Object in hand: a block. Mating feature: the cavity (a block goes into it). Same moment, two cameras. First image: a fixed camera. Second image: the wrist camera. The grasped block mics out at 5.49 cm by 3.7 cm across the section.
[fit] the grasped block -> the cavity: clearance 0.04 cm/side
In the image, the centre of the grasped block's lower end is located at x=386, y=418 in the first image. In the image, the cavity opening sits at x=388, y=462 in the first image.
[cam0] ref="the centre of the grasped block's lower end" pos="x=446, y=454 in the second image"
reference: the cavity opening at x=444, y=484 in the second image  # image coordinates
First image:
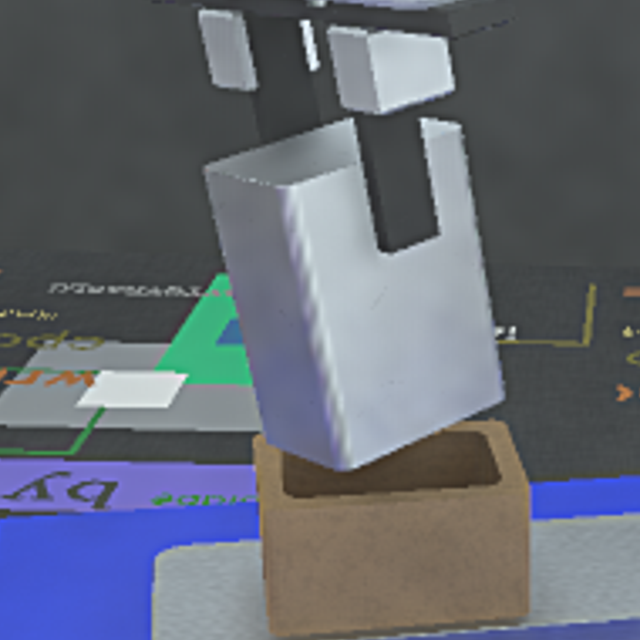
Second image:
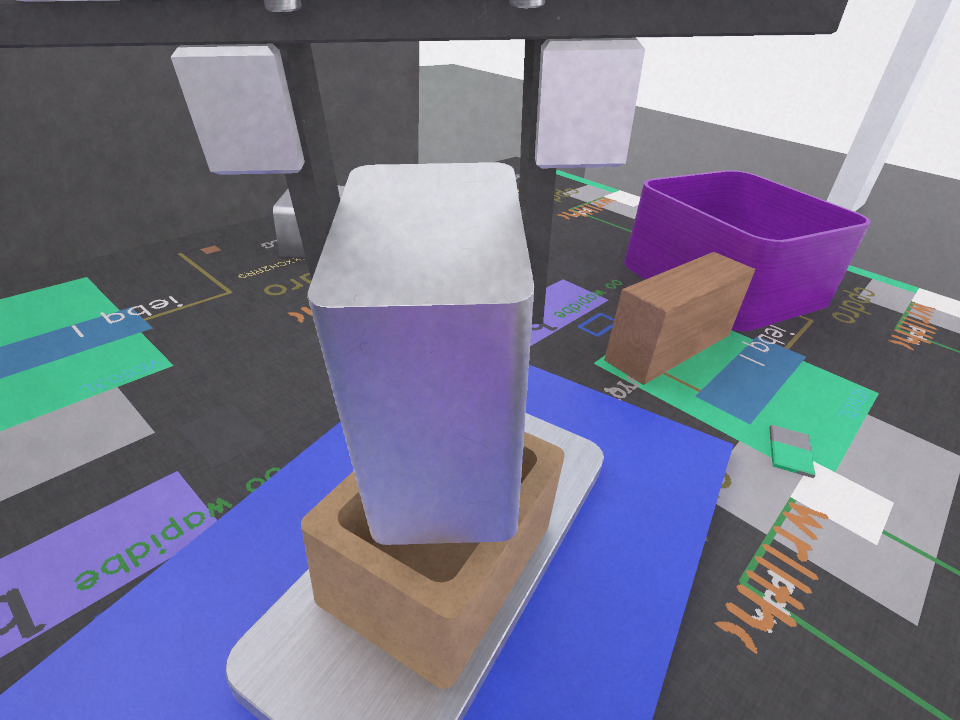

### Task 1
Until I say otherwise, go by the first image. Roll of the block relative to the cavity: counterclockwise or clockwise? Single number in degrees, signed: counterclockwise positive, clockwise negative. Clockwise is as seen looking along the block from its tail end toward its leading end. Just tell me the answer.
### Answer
32.0
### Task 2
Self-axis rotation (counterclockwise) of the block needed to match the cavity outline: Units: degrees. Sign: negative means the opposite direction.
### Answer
-32.0
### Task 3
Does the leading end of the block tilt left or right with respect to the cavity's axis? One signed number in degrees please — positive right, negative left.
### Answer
8.1
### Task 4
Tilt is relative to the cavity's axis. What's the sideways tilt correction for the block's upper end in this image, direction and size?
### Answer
Right, 8.1°
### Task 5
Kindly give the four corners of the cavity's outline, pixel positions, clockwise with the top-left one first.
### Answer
x=277, y=441, x=484, y=429, x=504, y=485, x=284, y=499
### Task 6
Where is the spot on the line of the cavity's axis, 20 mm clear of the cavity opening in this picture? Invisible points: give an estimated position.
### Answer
x=385, y=391
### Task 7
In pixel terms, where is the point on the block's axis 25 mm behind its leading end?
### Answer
x=369, y=328
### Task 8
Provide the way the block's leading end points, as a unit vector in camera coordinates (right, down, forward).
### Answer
[0.10, 0.88, 0.47]
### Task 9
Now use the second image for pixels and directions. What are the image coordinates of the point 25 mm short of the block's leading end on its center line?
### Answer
x=441, y=391
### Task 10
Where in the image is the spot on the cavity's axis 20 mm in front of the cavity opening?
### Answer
x=447, y=434
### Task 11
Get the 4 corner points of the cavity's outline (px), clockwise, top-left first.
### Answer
x=329, y=519, x=443, y=409, x=542, y=454, x=446, y=589
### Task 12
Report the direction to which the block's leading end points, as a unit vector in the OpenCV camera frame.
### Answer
[0.01, 0.74, 0.67]
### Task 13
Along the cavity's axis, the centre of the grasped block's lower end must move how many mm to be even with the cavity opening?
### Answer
12.5 mm
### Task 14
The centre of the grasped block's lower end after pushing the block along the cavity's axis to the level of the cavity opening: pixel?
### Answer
x=444, y=484
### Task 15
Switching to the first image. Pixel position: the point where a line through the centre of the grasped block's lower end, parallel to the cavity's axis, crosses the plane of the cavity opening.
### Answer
x=388, y=462
